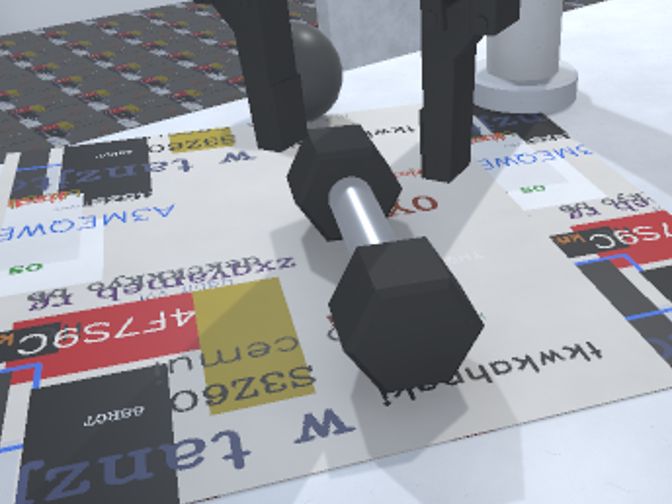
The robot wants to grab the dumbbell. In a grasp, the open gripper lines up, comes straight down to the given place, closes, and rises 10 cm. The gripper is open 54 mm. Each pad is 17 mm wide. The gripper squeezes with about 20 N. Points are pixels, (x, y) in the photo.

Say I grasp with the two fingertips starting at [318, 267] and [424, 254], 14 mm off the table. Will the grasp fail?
No.
